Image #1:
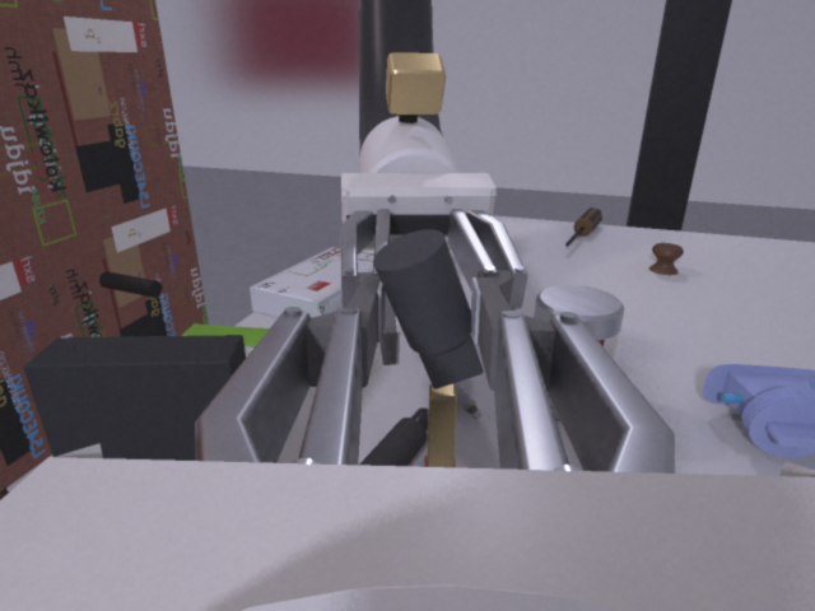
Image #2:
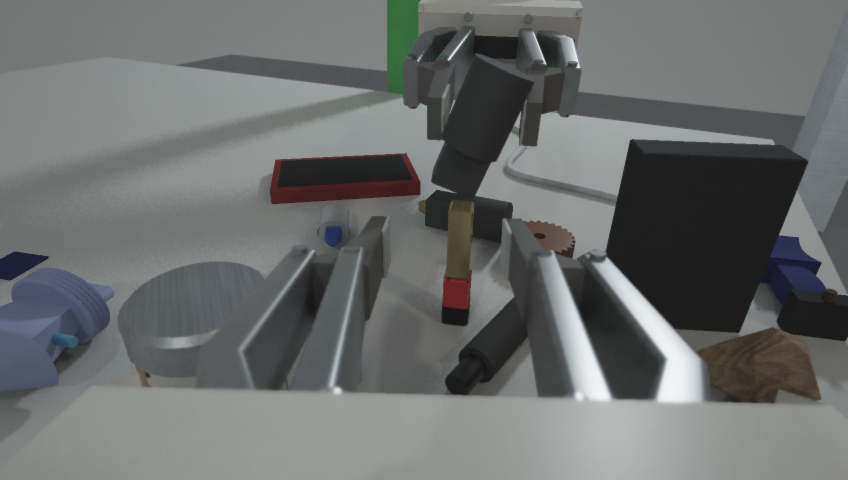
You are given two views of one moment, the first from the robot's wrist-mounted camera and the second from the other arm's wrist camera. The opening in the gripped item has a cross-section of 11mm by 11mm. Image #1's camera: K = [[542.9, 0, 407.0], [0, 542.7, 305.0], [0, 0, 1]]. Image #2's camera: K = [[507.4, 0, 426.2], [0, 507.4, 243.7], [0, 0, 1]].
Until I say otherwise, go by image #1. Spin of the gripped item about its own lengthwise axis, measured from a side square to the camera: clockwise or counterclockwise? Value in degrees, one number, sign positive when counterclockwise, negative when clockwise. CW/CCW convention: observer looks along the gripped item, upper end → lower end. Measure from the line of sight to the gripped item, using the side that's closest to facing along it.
-5
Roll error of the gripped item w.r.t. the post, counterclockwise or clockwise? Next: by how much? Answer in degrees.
5 deg counterclockwise
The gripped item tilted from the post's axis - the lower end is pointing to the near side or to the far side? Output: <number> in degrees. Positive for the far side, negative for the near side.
6
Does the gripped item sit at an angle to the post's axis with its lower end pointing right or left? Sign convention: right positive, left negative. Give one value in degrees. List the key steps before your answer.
Lower end at (455, 367)
50 mm back along its center line: (408, 250)
If it were straight, that would be at (461, 237)
The difference has a component of 51.6 px left
At about 3.02 px/mm, that's 51.6 / 3.02 = 17.1 mm
Its upper end leans asin(17.1 / 50) = 20° that way, so its lower end points right
So: 20
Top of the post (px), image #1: (442, 389)
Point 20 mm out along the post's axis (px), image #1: (444, 343)
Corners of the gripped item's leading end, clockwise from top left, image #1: (428, 361), (475, 345), (484, 373), (433, 390)
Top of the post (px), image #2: (461, 204)
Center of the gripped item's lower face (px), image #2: (452, 183)
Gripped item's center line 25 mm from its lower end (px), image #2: (477, 129)
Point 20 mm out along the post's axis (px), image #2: (464, 160)
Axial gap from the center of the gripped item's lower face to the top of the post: 9.5 mm
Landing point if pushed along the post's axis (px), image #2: (451, 204)
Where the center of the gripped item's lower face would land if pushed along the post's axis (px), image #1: (454, 389)
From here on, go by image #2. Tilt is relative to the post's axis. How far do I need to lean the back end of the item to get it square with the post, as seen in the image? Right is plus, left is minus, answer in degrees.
-21°
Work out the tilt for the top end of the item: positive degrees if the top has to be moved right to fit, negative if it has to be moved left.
-21°
